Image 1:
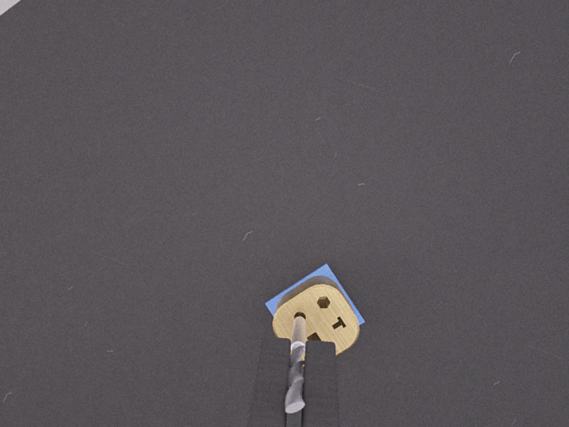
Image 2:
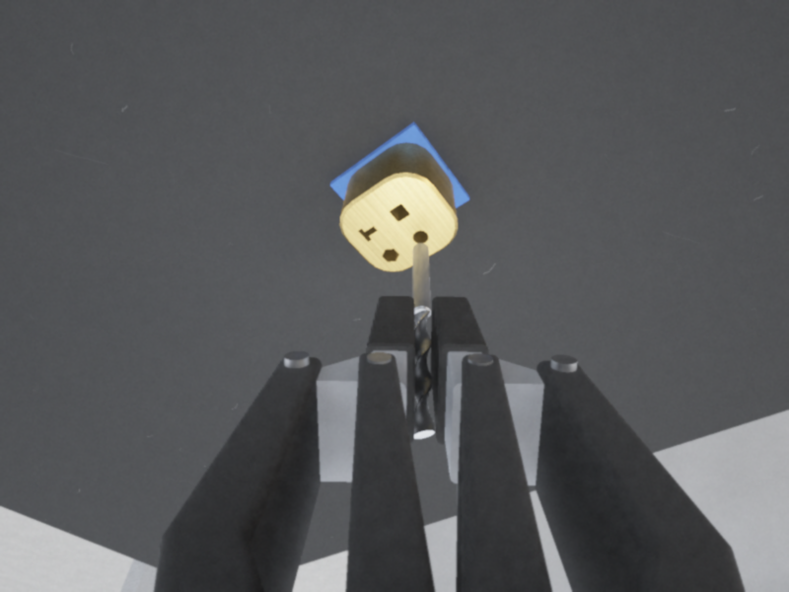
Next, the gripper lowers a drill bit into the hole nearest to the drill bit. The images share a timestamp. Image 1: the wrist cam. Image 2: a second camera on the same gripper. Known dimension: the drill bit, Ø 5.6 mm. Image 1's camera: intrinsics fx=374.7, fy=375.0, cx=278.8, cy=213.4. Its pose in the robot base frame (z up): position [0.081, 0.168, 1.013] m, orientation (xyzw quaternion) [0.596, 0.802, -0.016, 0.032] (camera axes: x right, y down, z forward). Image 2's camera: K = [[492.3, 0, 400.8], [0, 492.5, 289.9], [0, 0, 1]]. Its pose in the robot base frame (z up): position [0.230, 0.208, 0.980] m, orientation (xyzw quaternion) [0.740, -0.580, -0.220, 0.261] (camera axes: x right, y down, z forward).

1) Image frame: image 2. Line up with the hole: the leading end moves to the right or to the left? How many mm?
0.0 mm
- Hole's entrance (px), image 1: (299,317)
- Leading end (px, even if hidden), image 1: (299,322)
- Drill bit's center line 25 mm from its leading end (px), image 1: (298,340)
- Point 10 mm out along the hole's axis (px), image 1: (299,323)
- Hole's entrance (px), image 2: (420,237)
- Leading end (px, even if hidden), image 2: (420,248)
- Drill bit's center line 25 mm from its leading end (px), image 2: (421,293)
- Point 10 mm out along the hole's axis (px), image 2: (420,253)
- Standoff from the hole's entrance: 7.2 mm
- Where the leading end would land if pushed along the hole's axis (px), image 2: (420,237)
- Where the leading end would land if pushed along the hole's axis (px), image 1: (299,317)
